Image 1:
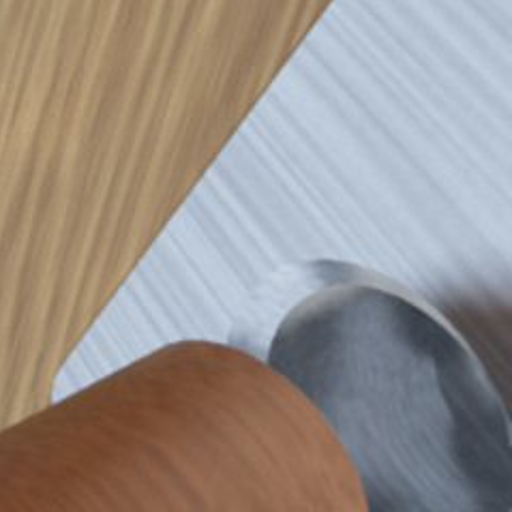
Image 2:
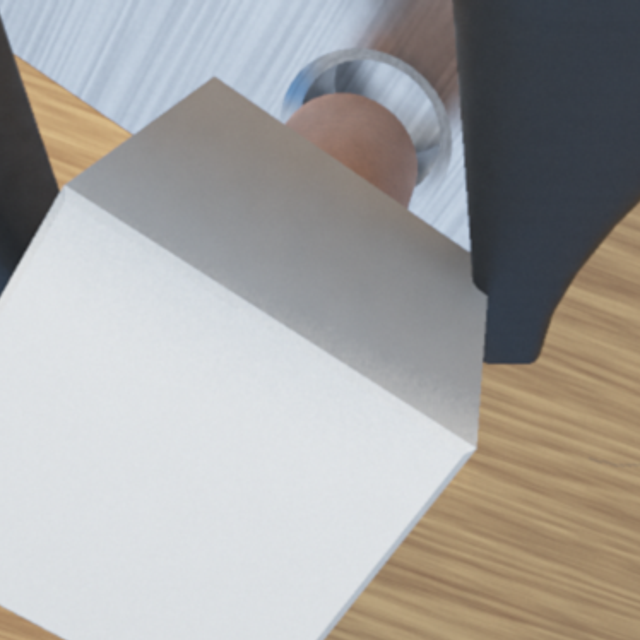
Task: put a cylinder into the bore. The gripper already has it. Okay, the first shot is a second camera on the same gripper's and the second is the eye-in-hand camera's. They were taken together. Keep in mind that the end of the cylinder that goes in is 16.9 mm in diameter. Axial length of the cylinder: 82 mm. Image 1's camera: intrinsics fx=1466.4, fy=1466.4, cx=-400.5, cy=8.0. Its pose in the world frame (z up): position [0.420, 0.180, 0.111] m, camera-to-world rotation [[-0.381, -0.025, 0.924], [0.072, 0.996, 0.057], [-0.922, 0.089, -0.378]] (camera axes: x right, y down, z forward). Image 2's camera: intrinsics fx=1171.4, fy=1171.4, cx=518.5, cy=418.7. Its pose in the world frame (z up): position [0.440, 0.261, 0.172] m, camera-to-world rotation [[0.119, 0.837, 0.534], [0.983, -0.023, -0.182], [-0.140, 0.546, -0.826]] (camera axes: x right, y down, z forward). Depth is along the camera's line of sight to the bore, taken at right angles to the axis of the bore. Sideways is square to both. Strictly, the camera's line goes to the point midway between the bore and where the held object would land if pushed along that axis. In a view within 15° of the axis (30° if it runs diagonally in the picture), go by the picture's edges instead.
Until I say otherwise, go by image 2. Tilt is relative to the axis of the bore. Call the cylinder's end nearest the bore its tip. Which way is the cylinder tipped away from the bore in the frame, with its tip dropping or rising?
dropping
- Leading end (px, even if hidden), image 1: [259, 458]
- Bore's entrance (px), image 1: [357, 433]
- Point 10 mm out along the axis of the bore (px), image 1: [239, 465]
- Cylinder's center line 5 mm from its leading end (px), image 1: [207, 490]
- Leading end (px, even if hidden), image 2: [348, 161]
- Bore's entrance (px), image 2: [365, 137]
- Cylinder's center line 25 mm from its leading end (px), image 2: [316, 219]
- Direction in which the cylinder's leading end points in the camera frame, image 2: [0.00, -0.43, 0.90]
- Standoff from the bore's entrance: 0.0082 m
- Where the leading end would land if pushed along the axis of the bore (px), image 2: [365, 137]
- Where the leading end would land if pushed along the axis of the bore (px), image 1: [356, 432]
